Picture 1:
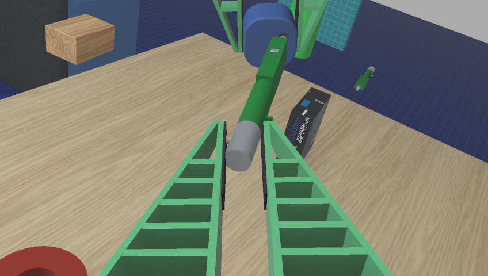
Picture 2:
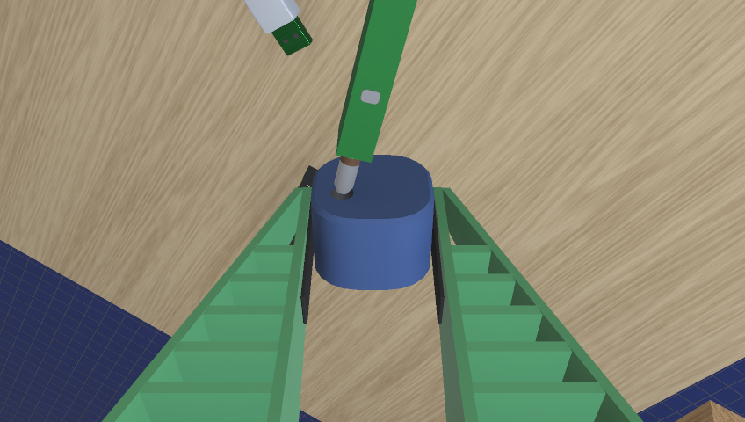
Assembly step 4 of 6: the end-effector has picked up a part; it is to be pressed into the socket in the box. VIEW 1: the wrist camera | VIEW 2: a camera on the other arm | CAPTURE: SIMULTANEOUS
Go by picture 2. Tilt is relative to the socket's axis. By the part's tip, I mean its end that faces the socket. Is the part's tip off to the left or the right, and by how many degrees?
The left, 14°
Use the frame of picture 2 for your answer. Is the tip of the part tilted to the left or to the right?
The tip is tilted to the left.
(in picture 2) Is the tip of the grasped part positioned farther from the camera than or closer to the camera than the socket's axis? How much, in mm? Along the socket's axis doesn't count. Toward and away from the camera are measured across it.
0.1 mm farther
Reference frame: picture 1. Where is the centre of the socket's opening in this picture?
[283, 37]
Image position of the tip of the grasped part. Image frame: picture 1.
[283, 38]
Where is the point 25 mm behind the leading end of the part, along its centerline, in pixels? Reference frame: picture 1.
[272, 66]
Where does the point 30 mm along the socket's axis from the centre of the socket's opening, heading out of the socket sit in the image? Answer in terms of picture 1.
[289, 72]
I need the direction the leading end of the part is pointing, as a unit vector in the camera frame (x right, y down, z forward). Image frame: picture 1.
[0.24, -0.61, 0.76]
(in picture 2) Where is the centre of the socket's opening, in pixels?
[342, 193]
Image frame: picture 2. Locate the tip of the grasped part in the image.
[342, 190]
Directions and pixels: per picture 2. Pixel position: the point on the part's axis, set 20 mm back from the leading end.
[367, 95]
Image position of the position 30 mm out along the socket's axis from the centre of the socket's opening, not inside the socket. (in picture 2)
[337, 38]
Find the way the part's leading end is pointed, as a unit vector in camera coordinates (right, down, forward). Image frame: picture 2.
[-0.24, 0.80, 0.54]
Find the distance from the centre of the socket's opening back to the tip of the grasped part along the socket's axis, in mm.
0.4
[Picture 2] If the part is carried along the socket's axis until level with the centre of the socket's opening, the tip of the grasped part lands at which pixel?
[342, 192]
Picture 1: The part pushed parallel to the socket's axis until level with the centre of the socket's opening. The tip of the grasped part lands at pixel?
[283, 37]
